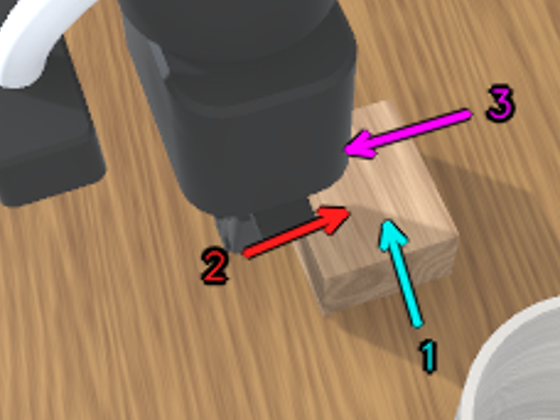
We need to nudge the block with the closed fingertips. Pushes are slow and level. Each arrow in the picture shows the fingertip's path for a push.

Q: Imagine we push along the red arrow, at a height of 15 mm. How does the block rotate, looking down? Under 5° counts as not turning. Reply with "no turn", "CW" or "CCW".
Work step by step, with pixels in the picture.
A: The push goes from (247, 253) to (343, 213).
In the picture, it goes mostly right.
The center of mass is at (358, 205).
The push's line passes through the center of mass.
Pushing right, through the center of mass, slides it with almost no turn.
Answer: no turn
